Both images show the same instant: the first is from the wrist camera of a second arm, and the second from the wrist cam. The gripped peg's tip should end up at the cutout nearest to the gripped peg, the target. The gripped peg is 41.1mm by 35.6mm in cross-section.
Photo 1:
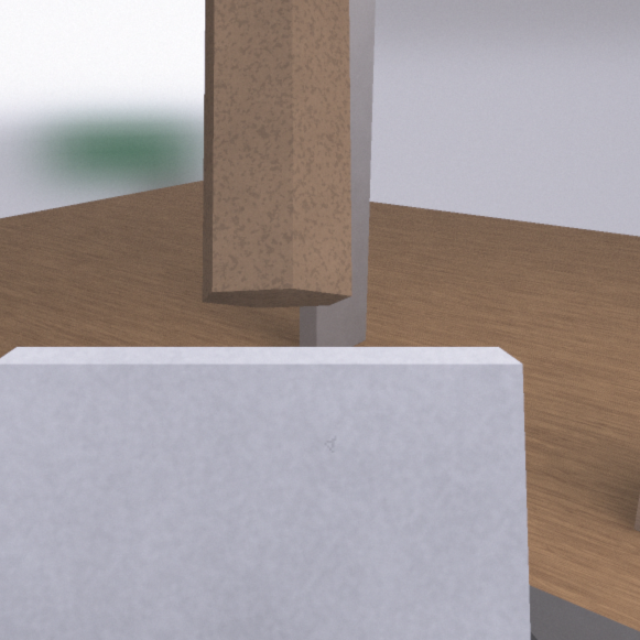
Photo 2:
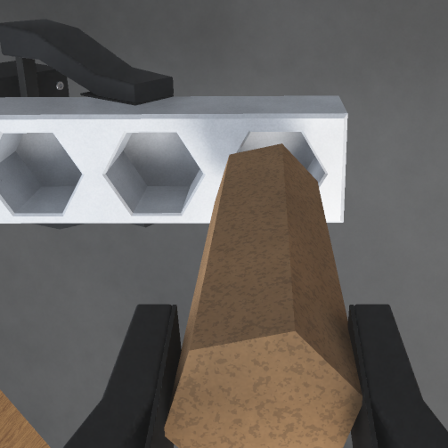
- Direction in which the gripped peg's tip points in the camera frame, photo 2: [0.01, -0.33, 0.94]
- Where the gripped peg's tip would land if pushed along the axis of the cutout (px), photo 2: [265, 174]
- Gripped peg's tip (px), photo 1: [274, 299]
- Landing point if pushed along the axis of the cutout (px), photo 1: [274, 379]
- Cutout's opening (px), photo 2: [275, 174]
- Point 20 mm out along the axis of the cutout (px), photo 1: [274, 305]
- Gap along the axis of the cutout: 21.1 mm
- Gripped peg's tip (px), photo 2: [265, 191]
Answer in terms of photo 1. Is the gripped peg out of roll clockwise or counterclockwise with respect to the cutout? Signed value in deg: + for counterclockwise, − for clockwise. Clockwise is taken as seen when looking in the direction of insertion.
12
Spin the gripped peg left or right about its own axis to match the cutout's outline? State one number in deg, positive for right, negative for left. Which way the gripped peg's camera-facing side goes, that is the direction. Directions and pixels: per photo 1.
-12
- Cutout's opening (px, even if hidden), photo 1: [274, 380]
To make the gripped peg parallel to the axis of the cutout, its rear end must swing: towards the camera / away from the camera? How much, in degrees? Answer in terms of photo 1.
0 degrees
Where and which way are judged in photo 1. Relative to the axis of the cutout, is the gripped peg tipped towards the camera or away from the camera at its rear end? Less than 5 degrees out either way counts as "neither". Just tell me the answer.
neither
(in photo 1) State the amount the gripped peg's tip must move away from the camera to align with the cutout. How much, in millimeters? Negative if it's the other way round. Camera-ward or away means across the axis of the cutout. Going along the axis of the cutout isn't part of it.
4.2
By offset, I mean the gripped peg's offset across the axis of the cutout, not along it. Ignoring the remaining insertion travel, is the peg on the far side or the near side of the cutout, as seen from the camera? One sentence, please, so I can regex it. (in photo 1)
It is on the near side.
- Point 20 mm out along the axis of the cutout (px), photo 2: [276, 190]
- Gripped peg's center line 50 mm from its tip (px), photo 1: [274, 113]
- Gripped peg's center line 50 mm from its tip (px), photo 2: [264, 247]
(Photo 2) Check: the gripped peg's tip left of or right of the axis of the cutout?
Left
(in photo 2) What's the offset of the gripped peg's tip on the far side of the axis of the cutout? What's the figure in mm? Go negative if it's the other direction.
0.1
